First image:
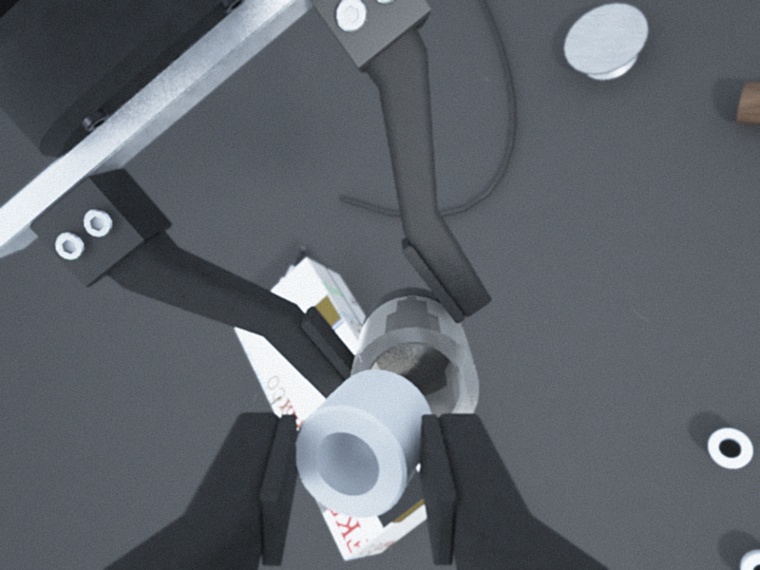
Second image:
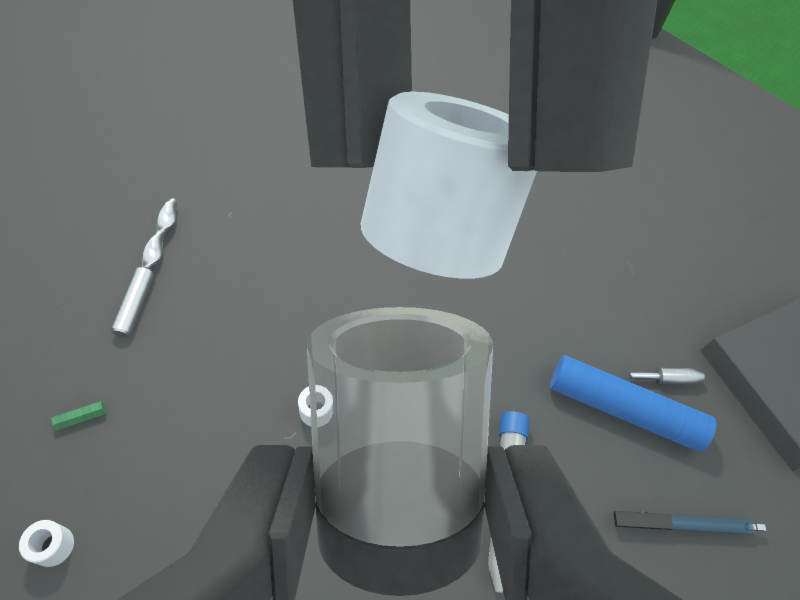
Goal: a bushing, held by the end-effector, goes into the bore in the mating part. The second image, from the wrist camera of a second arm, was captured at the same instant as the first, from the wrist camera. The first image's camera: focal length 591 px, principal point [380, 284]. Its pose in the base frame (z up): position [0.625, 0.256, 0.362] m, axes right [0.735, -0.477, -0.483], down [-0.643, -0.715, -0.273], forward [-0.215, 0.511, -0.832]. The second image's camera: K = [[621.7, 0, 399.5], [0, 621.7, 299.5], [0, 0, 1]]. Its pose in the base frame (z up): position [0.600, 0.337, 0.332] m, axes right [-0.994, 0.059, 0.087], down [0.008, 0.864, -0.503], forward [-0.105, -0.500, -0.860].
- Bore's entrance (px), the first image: [413, 389]
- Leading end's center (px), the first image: [381, 419]
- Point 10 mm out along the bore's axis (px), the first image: [414, 411]
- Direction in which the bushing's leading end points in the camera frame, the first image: [0.34, -0.22, 0.92]
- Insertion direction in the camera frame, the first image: [0.04, -0.23, 0.97]
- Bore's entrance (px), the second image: [400, 339]
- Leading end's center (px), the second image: [432, 240]
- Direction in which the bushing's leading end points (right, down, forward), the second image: [-0.24, 0.84, 0.49]
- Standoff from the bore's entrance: 1.54 cm
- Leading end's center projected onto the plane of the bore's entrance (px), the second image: [430, 352]
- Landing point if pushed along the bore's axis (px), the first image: [385, 384]
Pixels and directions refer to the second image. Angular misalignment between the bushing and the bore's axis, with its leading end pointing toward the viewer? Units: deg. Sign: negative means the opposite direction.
-10
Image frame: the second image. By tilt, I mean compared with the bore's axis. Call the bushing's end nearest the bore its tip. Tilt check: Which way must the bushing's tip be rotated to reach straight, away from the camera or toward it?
The tip must be rotated 10° toward the camera.
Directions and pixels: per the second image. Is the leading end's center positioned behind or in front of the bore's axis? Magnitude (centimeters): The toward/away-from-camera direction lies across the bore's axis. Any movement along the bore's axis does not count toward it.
In front, 0.40 cm
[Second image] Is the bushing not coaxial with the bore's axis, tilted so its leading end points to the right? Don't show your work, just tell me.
No
